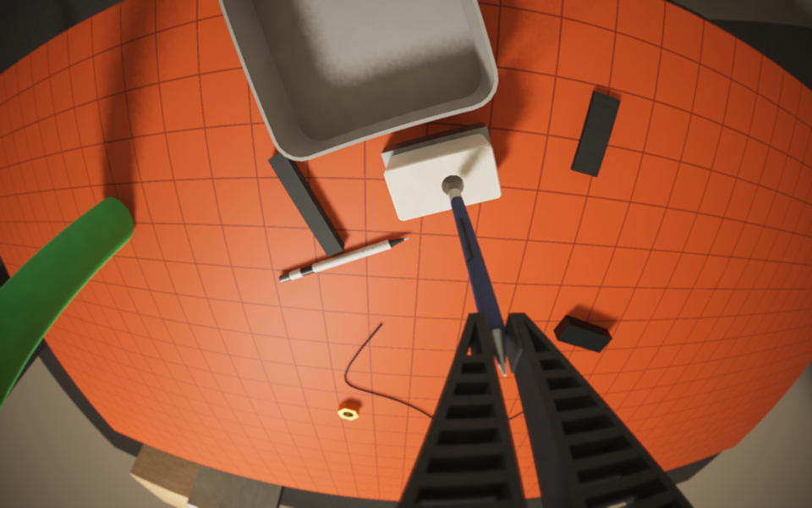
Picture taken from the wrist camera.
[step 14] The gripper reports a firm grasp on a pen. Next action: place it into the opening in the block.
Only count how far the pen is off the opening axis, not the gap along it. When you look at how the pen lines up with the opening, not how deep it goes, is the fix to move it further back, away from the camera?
No
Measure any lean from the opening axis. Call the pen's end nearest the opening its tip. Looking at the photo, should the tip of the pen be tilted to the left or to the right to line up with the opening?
To the right.
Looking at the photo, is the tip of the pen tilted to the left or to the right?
To the left.
